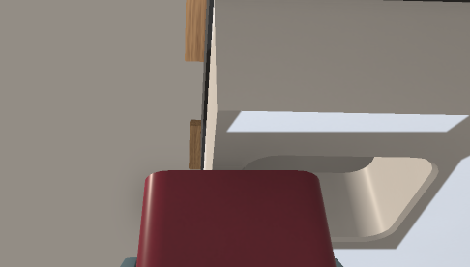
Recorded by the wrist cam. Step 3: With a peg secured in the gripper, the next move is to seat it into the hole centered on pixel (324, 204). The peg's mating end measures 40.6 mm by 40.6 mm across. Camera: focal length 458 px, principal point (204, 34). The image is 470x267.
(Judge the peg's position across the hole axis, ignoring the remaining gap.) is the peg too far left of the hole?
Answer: yes
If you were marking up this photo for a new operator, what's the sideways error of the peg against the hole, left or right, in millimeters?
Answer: Left, 24.3 mm
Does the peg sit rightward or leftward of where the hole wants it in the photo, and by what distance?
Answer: Leftward, 24.3 mm
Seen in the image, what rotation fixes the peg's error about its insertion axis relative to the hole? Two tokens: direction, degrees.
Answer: clockwise 1.8
